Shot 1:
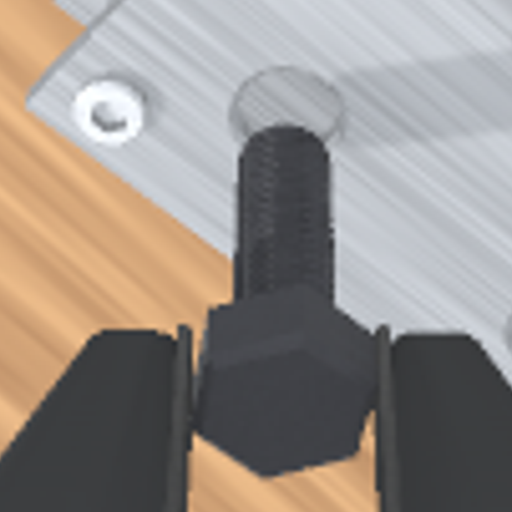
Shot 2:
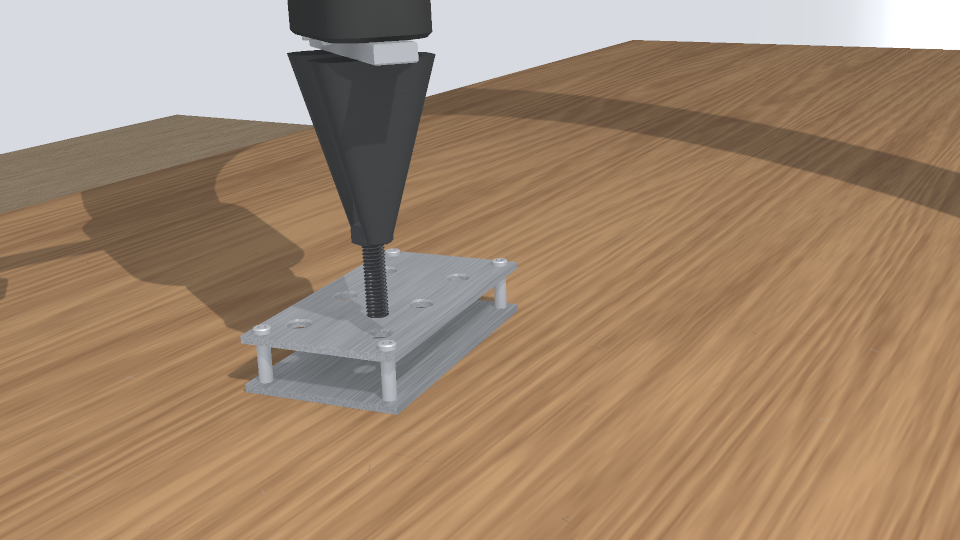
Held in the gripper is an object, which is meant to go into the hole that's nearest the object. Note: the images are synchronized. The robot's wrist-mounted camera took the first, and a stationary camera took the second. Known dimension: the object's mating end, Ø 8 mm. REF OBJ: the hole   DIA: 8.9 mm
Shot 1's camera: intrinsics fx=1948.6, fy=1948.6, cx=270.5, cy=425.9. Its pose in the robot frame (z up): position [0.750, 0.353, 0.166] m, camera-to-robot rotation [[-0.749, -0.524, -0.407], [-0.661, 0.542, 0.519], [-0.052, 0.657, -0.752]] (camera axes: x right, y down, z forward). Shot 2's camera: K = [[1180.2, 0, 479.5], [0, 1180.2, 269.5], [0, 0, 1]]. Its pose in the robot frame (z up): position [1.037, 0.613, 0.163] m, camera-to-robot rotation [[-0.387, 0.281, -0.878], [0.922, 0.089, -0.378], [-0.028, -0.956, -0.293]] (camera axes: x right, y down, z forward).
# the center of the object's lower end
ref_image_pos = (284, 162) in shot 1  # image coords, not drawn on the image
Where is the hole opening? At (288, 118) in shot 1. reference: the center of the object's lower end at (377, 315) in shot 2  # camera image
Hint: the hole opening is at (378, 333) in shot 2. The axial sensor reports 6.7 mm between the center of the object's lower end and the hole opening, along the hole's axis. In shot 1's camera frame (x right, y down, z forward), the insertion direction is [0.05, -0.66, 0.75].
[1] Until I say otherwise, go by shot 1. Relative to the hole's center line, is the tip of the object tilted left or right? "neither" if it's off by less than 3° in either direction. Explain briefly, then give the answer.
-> Tip at (284, 162)
30 mm back along its center line: (283, 390)
If it were straight, that would be at (265, 391)
The difference has a component of 17.3 px right
At about 13.79 px/mm, that's 17.3 / 13.79 = 1.3 mm
Its tail end leans asin(1.3 / 30) = 2° that way, so its tip points left
=> neither

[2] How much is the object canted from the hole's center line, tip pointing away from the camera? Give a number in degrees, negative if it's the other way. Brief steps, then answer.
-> Tip at (284, 162)
30 mm back along its center line: (283, 390)
If it were straight, that would be at (265, 391)
The difference has a component of 2.5 px towards the camera
At about 10.54 px/mm, that's 2.5 / 10.54 = 0.2 mm
Its tail end leans asin(0.2 / 30) = 0° that way
=> 0

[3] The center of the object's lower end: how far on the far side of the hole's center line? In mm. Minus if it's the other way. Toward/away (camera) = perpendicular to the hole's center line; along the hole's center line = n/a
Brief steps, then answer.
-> Shot 1: tip at (284, 162), hole at (288, 118)
Shot 2: tip at (377, 315), hole at (378, 333)
Let g be the gap along the axis, d the offset away from shot 1's camera, and s the offset to the right in shot 1
s ≈ 0.0 mm
In shot 1 it looks 3.6 mm out along the axis: 0.53 g + 0.85 d = 3.6
In shot 2 it looks 6.3 mm out along the axis: 0.94 g + 0.05 d + 0.34 s = 6.3
Solving: g = 6.7 mm, d = 0.1 mm
=> 0.1
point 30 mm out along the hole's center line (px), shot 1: (270, 333)
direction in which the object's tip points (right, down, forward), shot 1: [0.01, -0.65, 0.76]
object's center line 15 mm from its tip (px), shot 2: (374, 273)
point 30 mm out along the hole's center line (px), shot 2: (374, 251)
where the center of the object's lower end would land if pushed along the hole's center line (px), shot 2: (378, 333)
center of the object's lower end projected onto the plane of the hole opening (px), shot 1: (288, 118)
